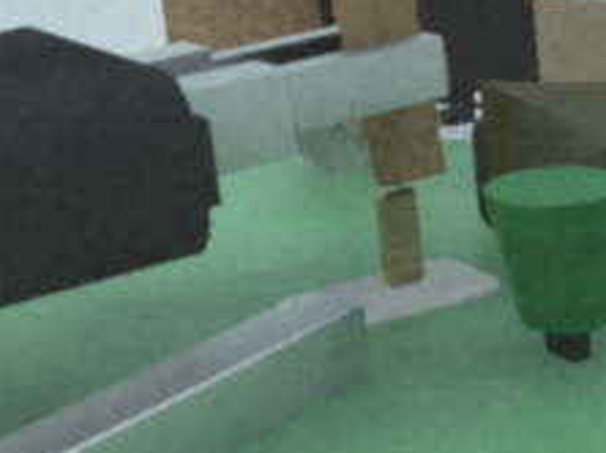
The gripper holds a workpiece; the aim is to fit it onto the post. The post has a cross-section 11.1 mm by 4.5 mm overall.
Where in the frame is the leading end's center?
(412, 179)

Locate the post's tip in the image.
(394, 189)

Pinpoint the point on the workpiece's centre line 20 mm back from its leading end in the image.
(397, 111)

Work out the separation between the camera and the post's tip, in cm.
47.1 cm

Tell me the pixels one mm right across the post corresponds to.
3.5

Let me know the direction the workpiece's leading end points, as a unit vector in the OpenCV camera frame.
[0.21, 0.98, 0.02]

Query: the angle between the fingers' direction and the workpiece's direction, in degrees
91

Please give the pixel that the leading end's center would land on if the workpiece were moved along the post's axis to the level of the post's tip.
(413, 188)

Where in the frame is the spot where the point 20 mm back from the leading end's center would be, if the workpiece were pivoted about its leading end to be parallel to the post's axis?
(405, 111)

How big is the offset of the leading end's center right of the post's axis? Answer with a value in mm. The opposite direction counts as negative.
5

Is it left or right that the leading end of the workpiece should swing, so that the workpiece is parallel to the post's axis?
Left

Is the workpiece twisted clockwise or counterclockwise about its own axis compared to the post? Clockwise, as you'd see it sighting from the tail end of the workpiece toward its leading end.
Counterclockwise

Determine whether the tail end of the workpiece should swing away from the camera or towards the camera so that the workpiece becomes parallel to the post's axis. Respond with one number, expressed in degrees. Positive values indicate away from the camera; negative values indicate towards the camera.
-10

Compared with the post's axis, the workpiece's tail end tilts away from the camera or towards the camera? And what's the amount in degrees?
10° away

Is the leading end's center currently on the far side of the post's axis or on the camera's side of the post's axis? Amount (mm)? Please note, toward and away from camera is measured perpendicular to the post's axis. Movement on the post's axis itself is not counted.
Can't tell exactly from this view: somewhere between 8 mm to the camera's side and 5 mm to the far side. I'd look again from closer, or from another side.
